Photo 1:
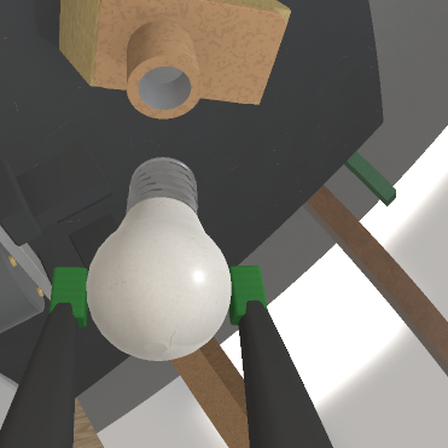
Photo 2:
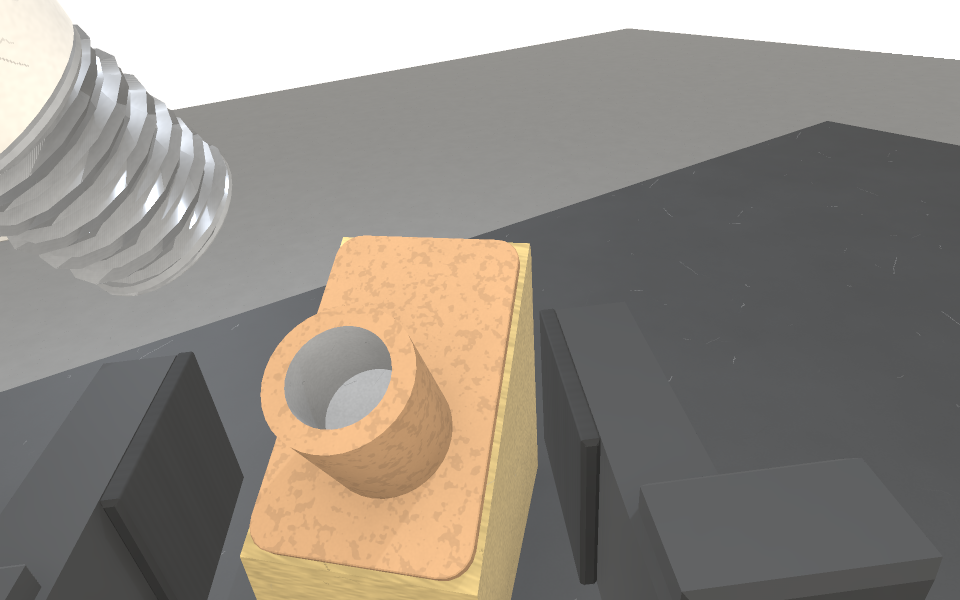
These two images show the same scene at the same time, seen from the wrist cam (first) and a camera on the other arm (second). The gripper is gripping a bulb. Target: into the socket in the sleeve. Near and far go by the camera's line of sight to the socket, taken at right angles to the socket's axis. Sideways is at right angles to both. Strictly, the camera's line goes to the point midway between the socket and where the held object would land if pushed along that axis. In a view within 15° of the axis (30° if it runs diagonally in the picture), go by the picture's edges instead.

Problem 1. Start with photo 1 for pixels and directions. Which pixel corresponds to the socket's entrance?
(164, 88)

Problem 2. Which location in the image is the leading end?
(163, 183)

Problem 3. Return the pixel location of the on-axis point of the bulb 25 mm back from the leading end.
(161, 225)

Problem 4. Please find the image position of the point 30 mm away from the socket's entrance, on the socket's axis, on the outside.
(169, 125)

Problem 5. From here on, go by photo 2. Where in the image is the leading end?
(163, 219)

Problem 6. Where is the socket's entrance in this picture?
(337, 375)

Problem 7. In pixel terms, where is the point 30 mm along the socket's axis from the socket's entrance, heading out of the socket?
(282, 314)

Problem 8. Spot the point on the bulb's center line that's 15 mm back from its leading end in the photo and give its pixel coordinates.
(69, 156)

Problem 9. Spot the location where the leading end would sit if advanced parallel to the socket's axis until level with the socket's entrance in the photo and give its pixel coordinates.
(333, 394)

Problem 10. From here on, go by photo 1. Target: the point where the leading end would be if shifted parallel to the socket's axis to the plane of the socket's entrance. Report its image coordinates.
(155, 88)

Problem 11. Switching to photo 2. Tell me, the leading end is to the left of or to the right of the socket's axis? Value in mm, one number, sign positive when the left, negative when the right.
3.6

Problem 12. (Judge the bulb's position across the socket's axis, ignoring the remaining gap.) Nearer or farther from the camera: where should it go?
farther

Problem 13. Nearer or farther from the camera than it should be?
nearer

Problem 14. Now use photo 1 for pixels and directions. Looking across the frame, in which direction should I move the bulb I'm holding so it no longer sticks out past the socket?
To the right.

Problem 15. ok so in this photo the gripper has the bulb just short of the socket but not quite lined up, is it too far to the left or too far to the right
too far to the left
